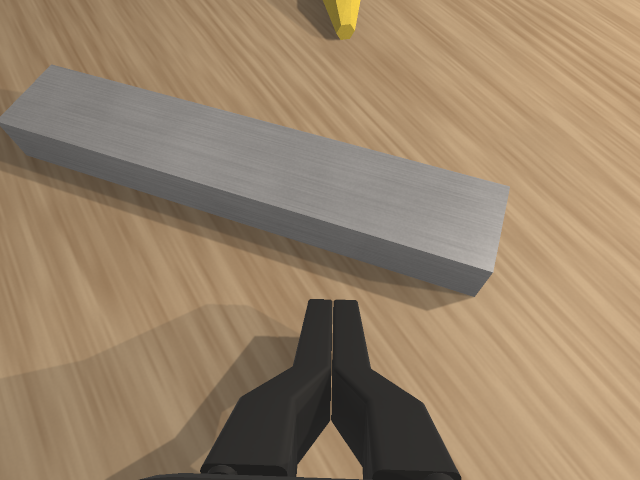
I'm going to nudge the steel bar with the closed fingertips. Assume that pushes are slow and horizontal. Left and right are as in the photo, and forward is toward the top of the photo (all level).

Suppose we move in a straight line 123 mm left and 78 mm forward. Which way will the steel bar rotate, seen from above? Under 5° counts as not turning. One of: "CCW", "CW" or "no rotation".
no rotation

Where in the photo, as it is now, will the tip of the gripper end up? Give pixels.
(18, 136)

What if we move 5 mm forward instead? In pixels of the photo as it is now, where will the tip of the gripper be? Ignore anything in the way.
(332, 309)

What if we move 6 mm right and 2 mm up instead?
(354, 323)

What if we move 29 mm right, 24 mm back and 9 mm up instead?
(445, 401)
